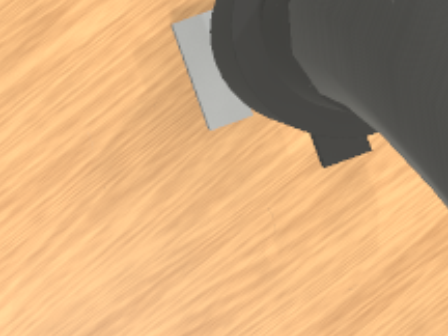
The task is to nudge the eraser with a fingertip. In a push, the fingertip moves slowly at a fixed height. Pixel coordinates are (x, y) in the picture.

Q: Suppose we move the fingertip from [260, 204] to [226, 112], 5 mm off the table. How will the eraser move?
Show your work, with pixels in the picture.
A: In the picture, it goes mostly up.
The center of mass is at [211, 69].
The push's line passes through the center of mass.
Pushing up, through the center of mass, slides it with almost no turn.
Answer: It slides along with almost no turn.
